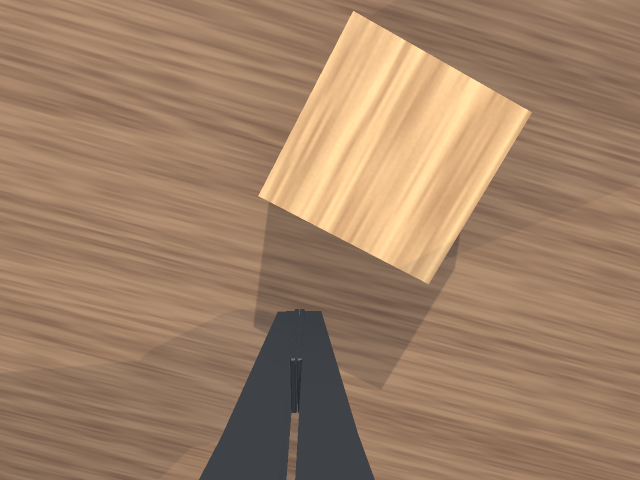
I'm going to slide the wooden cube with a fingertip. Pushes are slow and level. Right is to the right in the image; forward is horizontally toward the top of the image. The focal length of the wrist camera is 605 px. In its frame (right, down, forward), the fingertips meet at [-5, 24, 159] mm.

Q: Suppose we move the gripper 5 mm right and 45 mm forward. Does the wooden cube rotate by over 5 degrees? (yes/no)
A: yes

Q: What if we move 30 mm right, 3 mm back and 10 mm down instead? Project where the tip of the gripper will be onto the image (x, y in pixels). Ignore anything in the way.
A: [408, 327]
